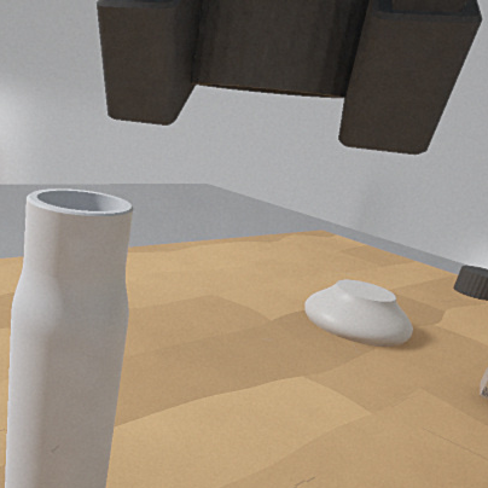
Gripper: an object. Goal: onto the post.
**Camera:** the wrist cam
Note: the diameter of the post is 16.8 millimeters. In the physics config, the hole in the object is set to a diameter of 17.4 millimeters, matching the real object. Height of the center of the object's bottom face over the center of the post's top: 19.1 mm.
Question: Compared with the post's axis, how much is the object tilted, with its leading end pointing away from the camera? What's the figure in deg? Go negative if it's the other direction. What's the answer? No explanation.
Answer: -1

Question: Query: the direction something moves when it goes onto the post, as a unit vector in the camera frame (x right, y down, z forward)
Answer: [-0.12, 0.92, 0.37]

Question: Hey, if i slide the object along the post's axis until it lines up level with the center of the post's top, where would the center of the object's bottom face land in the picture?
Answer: [238, 221]

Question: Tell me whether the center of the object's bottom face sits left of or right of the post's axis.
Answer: Right

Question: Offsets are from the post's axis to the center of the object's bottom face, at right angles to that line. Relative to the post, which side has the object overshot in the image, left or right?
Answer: Right

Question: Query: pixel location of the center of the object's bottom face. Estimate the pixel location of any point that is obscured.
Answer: [265, 90]

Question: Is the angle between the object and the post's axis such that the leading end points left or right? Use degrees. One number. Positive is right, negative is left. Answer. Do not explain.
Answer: 1

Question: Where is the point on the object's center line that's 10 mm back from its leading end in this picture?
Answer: [280, 11]

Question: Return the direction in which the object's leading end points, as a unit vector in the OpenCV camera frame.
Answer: [-0.09, 0.93, 0.36]
